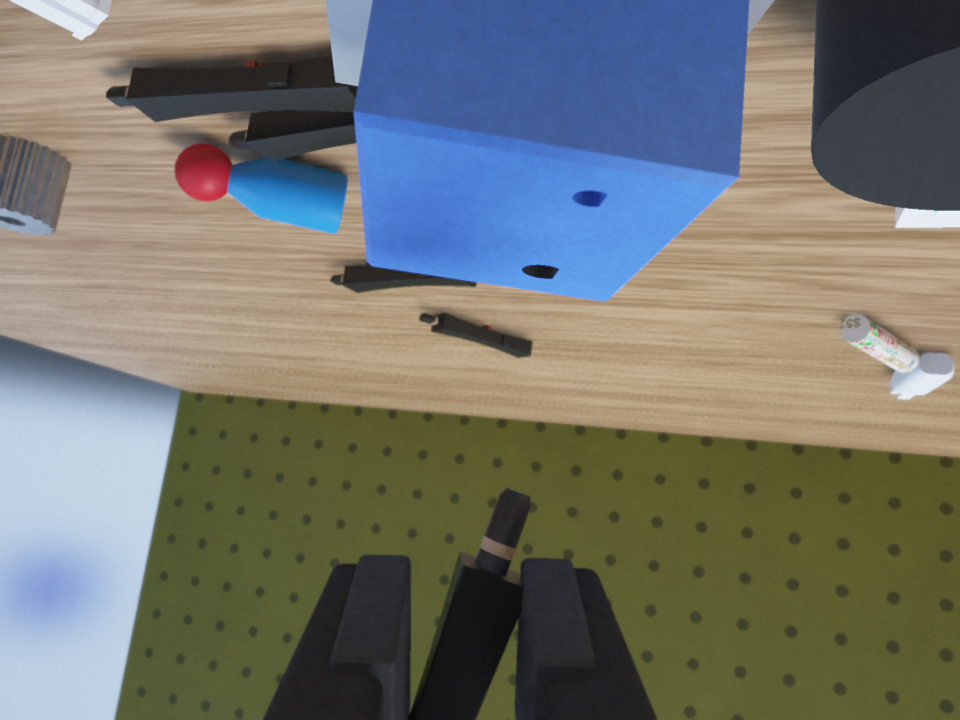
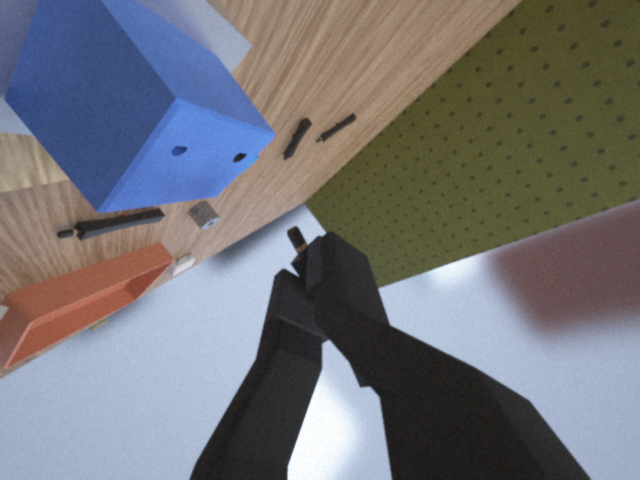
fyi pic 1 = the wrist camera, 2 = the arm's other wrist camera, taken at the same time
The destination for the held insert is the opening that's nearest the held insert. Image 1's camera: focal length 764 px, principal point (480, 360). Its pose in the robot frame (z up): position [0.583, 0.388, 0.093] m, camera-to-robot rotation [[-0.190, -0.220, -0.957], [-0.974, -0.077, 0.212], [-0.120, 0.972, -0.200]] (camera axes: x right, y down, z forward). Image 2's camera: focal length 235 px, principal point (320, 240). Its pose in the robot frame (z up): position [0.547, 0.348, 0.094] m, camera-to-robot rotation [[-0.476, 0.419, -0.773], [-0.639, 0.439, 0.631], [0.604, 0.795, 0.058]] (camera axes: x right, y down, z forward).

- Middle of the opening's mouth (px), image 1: (543, 271)
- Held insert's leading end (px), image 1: (520, 493)
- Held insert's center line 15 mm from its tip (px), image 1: (478, 612)
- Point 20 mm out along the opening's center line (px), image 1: (526, 421)
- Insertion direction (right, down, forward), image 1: [0.12, -0.97, 0.20]
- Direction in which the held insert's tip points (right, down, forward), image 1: [0.35, -0.93, 0.12]
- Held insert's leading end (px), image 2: (291, 228)
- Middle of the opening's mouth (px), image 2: (240, 156)
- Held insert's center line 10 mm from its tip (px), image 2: (305, 254)
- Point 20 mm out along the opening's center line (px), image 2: (277, 205)
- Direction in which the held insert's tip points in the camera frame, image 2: [-0.44, -0.87, -0.23]
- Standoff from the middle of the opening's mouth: 29 mm
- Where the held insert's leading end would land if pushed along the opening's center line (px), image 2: (237, 156)
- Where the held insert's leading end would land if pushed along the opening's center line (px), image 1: (545, 267)
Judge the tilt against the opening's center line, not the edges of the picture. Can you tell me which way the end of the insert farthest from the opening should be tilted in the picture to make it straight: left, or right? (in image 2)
Right
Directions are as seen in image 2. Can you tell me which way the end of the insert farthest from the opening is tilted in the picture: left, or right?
Left
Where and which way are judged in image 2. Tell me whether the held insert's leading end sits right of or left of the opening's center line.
Left
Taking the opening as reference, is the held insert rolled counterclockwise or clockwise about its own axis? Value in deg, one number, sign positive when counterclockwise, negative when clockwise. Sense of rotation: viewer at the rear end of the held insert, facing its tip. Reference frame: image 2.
2
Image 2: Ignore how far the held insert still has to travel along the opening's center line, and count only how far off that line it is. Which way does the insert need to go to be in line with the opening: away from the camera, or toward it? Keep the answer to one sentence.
It needs to go away from the camera.
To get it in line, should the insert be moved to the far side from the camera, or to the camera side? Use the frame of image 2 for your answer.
To the far side from the camera, 2 mm.
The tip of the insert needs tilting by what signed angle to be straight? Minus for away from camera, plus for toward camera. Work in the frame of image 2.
-11°
